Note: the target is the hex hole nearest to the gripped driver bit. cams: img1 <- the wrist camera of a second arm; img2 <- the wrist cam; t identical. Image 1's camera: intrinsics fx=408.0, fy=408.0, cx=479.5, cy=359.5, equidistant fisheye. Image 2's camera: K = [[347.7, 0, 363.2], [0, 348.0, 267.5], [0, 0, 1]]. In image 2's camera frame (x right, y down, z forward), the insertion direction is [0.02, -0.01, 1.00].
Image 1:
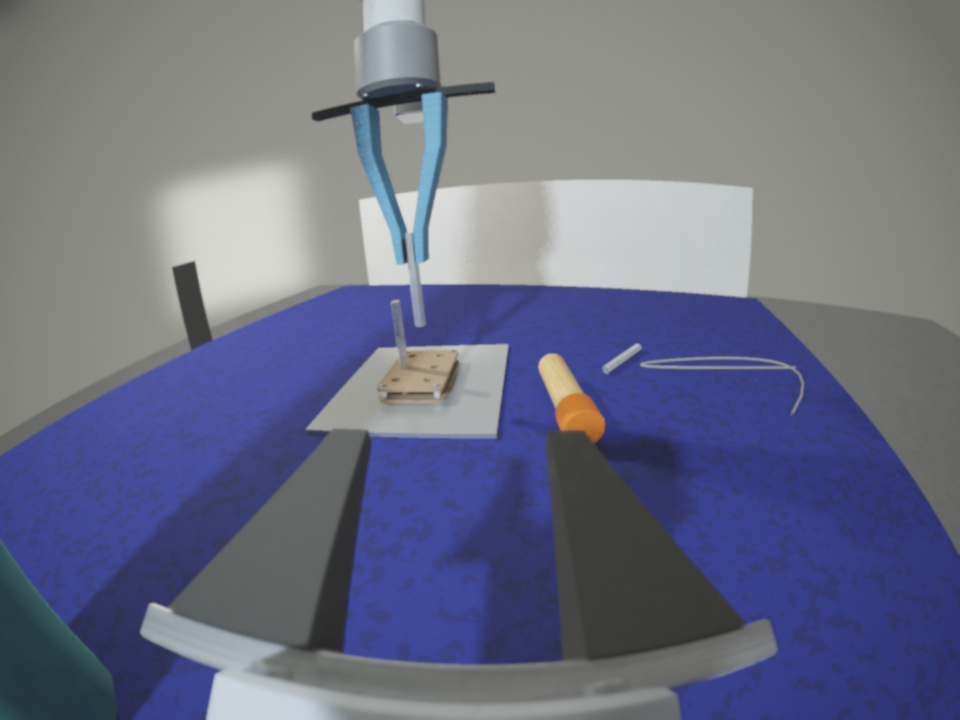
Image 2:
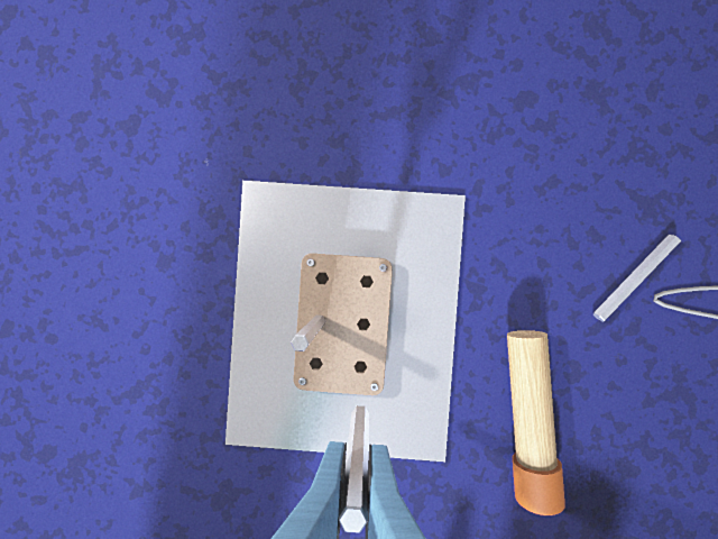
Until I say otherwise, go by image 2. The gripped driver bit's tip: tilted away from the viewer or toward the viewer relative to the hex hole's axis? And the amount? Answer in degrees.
0 deg
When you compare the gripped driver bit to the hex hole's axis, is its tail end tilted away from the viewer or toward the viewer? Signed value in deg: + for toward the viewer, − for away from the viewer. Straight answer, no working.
0
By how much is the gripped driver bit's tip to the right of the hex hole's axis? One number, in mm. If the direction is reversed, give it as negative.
1.5
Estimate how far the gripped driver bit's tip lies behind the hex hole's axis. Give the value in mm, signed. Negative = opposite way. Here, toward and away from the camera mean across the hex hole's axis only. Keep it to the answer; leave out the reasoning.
7.0
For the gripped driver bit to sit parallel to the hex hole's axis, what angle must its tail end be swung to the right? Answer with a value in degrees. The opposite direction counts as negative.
0
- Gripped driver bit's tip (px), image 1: [420, 325]
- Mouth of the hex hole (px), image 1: [427, 379]
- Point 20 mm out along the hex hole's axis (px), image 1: [424, 354]
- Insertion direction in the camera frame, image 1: [0.07, 0.92, 0.37]
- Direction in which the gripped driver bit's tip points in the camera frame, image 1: [0.07, 0.93, 0.37]
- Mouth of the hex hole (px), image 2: [360, 367]
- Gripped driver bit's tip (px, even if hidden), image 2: [360, 412]
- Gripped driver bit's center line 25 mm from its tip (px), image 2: [358, 441]
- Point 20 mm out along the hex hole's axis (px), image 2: [359, 378]
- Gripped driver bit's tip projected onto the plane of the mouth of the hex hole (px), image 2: [362, 379]
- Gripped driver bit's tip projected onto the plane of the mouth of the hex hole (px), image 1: [427, 383]
